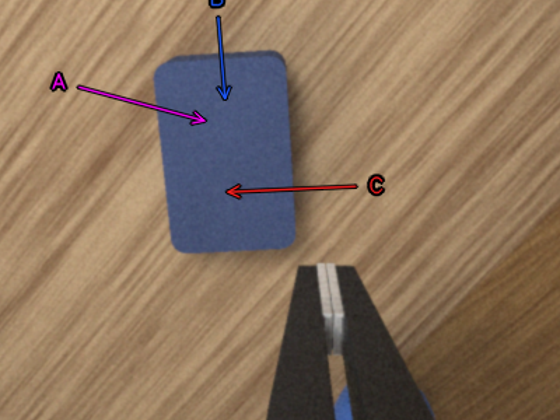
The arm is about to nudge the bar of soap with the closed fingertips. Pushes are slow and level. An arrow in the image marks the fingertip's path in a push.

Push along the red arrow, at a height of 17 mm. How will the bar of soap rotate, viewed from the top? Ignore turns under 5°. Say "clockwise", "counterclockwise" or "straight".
clockwise
